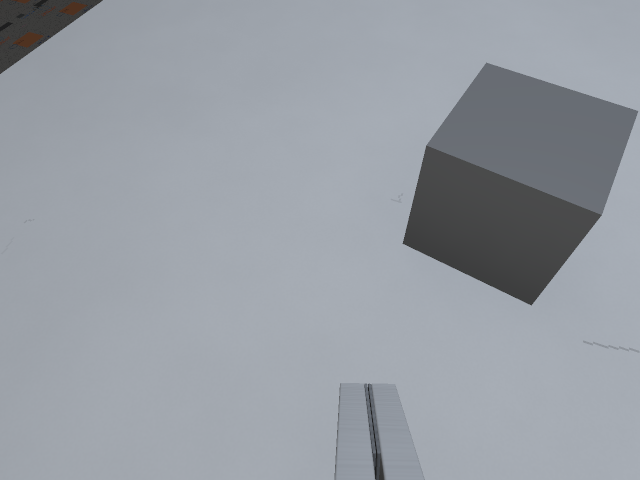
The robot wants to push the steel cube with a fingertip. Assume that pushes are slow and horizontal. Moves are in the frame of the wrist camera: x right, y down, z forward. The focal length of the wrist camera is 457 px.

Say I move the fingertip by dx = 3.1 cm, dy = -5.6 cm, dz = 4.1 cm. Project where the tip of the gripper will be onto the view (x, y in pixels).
(447, 186)

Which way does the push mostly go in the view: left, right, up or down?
up

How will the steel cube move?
It slides, and turns clockwise by about 30° (seen from above).
